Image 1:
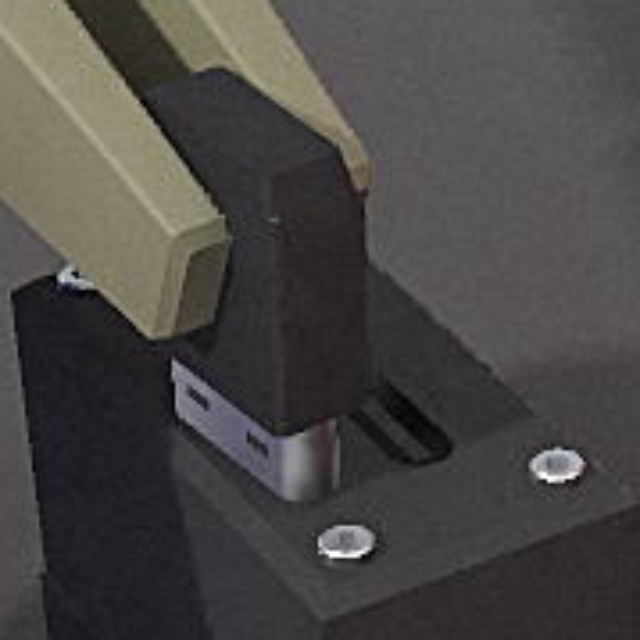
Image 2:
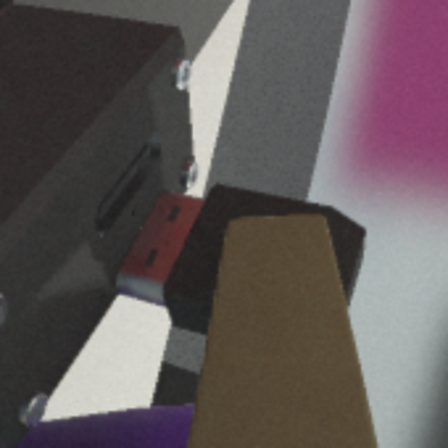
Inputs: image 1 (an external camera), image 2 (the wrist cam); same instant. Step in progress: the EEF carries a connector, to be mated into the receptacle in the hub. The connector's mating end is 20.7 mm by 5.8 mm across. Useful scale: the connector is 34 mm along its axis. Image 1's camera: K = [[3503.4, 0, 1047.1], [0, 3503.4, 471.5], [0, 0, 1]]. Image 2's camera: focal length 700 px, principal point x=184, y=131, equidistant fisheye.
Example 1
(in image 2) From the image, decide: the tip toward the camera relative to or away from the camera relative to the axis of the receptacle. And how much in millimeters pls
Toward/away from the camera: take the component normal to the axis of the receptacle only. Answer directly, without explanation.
away, 9.5 mm
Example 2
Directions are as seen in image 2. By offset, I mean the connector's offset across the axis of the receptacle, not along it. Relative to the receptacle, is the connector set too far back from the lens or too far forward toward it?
Too far back from the lens, 9.5 mm.
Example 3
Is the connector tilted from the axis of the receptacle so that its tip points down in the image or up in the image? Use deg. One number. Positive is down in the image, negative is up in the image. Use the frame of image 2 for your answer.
2
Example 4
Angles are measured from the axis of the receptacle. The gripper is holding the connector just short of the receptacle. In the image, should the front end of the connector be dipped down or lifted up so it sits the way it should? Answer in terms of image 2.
up
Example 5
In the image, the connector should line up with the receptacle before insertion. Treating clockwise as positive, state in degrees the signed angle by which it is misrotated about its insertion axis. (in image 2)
-7°
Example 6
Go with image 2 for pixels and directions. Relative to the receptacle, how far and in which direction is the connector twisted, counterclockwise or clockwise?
It's twisted 7° counterclockwise.
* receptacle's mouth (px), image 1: x=379, y=408
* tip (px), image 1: x=256, y=447
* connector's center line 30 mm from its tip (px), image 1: x=244, y=164
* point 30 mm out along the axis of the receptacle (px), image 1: x=362, y=128
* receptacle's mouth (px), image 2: x=130, y=182
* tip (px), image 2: x=142, y=240
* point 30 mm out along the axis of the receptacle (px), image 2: x=323, y=230
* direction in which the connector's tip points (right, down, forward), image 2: [-0.92, -0.16, 0.36]
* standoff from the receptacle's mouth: 0.5 mm
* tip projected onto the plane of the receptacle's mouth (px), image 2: x=140, y=239
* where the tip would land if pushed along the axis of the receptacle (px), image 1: x=256, y=451
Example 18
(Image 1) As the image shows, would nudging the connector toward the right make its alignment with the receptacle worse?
No
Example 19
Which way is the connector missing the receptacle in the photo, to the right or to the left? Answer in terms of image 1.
It's missing it to the left.
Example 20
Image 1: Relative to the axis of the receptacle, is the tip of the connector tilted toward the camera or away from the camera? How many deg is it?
away, 1 deg
